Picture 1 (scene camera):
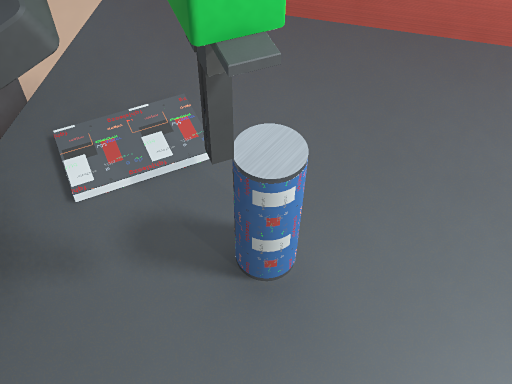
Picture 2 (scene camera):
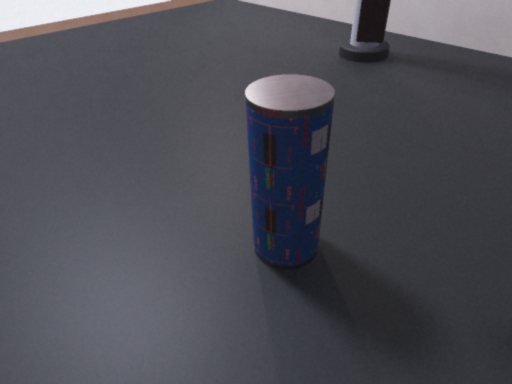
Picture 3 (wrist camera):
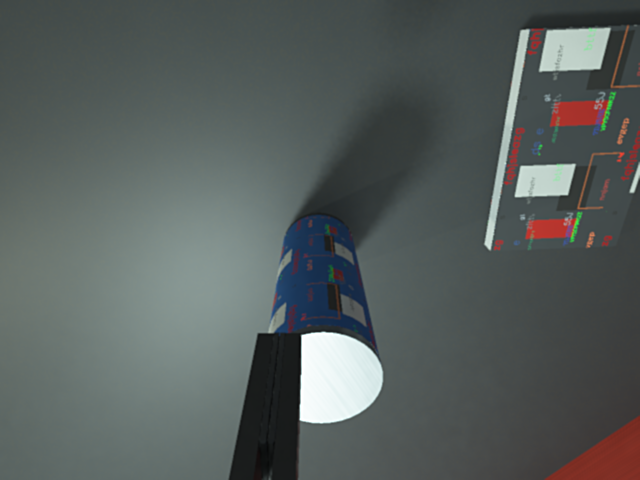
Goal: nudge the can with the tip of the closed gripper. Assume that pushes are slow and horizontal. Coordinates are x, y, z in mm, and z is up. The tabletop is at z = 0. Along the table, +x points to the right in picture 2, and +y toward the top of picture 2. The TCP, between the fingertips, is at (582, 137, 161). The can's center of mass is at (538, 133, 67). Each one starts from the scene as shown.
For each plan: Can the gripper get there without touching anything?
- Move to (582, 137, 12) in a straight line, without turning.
No
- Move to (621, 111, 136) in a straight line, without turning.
Yes
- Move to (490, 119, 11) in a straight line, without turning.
No
